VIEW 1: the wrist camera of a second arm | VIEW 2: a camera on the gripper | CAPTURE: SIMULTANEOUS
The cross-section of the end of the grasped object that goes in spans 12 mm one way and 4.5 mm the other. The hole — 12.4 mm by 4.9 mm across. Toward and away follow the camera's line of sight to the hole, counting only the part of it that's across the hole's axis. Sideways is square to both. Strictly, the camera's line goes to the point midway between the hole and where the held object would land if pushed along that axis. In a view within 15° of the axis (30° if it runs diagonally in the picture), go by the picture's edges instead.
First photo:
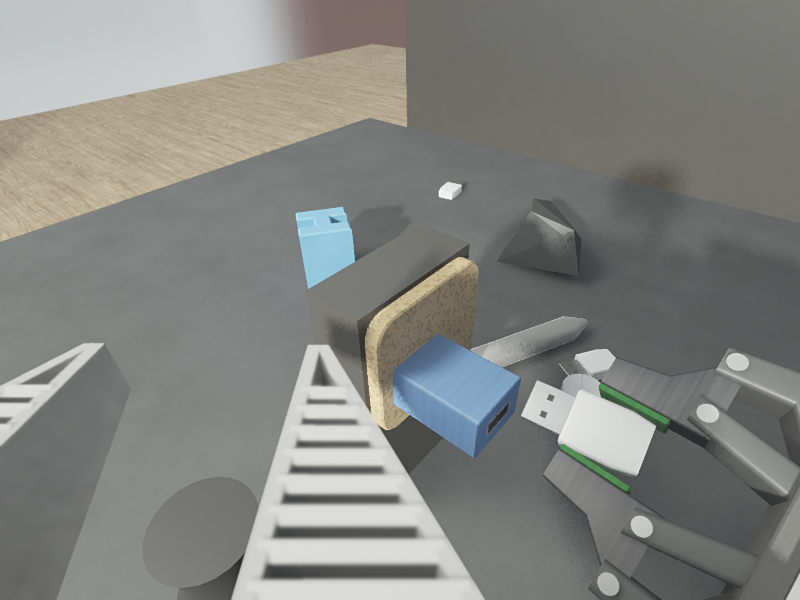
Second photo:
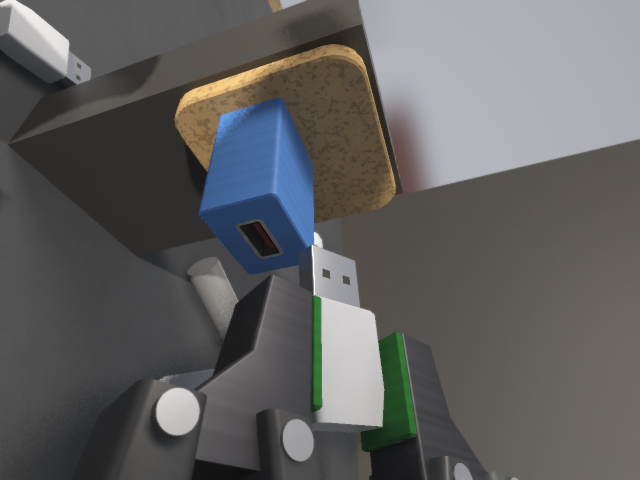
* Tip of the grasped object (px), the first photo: (529, 399)
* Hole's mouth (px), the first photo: (498, 417)
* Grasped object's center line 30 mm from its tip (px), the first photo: (634, 447)
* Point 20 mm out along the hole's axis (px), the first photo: (554, 451)
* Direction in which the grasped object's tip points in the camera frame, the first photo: [-0.82, -0.33, 0.46]
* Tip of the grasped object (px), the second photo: (327, 256)
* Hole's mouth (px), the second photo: (260, 239)
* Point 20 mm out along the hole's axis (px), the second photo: (253, 317)
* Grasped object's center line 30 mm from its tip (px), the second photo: (338, 410)
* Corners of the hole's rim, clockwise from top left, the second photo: (238, 225), (258, 221), (280, 252), (261, 256)
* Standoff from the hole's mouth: 8.8 mm
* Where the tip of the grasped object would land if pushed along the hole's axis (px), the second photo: (326, 224)
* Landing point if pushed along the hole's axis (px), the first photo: (503, 384)
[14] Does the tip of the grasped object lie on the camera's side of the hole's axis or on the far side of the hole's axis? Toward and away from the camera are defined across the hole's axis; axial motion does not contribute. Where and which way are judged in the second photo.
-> Camera's side
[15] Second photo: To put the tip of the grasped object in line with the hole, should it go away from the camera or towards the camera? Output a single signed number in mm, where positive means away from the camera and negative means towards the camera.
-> 6.1
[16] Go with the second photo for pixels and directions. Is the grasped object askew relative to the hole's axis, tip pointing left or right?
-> Left
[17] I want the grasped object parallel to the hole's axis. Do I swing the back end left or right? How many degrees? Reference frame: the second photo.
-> Left, 2°
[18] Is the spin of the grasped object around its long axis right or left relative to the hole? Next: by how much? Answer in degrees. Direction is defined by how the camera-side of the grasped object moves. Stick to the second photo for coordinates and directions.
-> Left, 33°
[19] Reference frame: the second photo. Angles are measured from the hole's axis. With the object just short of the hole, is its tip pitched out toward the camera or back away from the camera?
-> Out toward the camera
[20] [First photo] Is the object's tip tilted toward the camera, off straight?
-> Yes.
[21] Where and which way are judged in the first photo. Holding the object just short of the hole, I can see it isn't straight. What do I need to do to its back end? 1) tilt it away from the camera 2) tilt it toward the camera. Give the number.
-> 2
